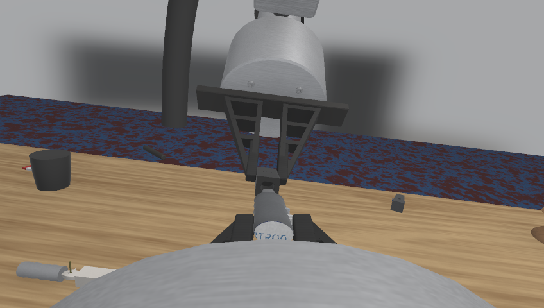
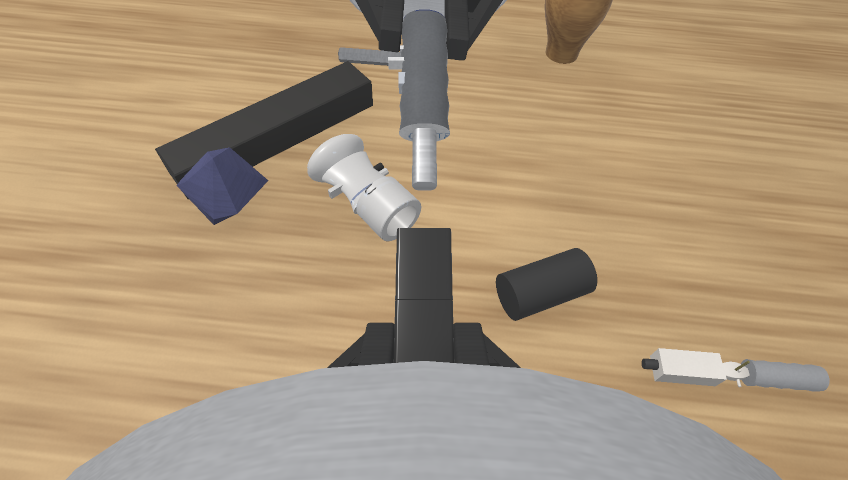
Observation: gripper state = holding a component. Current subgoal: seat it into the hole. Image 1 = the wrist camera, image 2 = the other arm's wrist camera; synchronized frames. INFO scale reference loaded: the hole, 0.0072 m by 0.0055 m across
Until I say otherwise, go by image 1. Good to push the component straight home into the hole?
Yes. It's lined up and straight, so slide it straight in.
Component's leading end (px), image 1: x=268, y=193
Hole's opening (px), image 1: x=267, y=187
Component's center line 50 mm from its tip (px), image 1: x=272, y=227
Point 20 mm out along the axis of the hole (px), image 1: x=268, y=196
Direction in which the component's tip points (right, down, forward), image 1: [-0.04, -0.11, 0.99]
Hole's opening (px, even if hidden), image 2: x=423, y=237
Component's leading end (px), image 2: x=424, y=186
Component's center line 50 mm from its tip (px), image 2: x=424, y=36
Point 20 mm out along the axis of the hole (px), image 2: x=423, y=165
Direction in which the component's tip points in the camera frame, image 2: [0.00, 0.92, -0.39]
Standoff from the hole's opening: 14.1 mm
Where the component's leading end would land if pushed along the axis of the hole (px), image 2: x=424, y=237
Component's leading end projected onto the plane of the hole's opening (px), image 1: x=267, y=187
